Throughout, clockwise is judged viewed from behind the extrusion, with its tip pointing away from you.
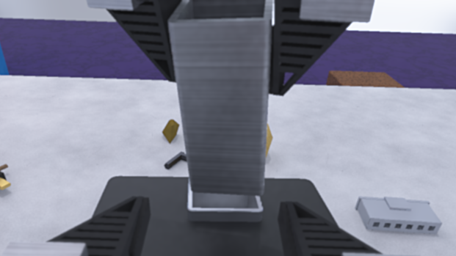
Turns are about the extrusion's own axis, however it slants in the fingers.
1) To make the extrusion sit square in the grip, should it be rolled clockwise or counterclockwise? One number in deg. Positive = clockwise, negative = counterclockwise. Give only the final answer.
14
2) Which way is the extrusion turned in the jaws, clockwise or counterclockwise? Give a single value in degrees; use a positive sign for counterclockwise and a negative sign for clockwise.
14
